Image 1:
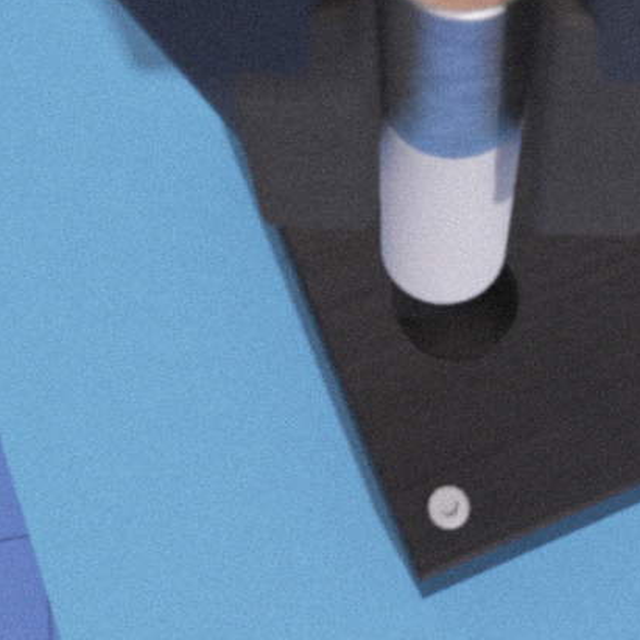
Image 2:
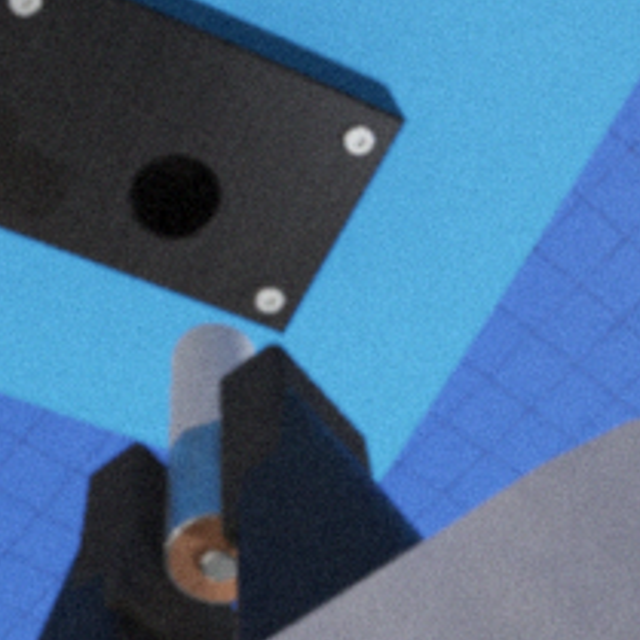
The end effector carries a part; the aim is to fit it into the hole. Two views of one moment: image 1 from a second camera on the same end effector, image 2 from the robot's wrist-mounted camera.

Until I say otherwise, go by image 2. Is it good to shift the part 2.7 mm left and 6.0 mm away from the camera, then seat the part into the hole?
No. That move goes the wrong way. Swing the part's tail end 2.6° right and 6.4° away from the camera, pivoting on its tip. Move the part 2.7 mm left and 6.0 mm towards the camera. Then slide it straight in.
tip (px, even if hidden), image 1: (443, 248)
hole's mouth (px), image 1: (456, 296)
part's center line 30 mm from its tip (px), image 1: (454, 63)
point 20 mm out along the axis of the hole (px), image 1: (457, 237)
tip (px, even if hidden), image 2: (213, 359)
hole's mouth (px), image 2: (175, 198)
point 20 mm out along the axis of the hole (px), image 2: (181, 260)
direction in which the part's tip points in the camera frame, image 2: [-0.01, -0.46, 0.89]
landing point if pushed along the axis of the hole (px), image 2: (197, 232)
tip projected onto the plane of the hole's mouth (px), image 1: (443, 354)
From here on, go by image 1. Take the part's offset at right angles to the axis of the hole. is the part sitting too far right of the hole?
no
